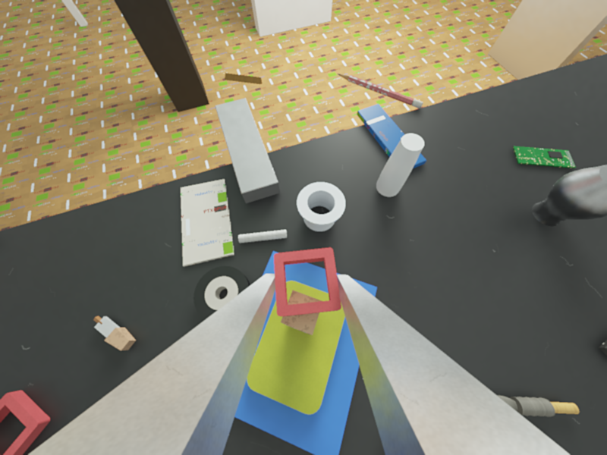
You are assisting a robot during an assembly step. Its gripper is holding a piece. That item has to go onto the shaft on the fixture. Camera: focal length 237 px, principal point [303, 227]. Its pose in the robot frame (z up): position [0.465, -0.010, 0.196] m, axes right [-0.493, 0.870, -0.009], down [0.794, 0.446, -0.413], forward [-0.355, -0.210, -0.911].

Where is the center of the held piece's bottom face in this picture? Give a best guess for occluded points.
[306, 282]

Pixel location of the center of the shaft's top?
[302, 311]

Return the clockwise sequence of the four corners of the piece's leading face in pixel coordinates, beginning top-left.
[275, 257], [331, 251], [340, 310], [279, 317]

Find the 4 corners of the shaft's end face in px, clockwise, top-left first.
[292, 289], [323, 301], [312, 335], [280, 322]

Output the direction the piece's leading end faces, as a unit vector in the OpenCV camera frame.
[0.03, 0.37, 0.93]

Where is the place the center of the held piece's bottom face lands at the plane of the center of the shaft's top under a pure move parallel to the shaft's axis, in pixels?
[306, 283]

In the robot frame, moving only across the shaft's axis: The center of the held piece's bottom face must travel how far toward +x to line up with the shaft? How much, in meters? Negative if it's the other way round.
0.015

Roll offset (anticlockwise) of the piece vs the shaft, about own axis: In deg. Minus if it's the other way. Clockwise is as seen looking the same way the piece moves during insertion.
25

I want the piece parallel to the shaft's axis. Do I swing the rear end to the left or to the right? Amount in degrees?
2 degrees right

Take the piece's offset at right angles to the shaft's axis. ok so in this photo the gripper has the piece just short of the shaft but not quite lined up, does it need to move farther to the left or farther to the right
farther to the left

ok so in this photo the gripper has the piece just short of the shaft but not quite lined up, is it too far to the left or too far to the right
too far to the right

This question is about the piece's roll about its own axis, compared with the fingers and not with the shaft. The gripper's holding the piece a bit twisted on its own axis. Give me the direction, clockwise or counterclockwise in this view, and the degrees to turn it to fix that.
Clockwise, 7°

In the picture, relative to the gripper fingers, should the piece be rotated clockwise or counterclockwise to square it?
It should be rotated clockwise.

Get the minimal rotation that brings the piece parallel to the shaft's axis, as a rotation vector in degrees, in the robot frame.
[0, -3, 0]

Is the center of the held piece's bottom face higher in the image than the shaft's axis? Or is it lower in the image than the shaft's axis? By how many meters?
0.015 m higher

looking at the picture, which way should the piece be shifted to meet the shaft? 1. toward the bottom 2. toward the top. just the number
1

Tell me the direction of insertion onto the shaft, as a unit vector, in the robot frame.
[0.00, 0.00, -1.00]

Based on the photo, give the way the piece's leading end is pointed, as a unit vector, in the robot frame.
[-0.05, 0.00, -1.00]

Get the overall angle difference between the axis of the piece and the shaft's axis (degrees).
3
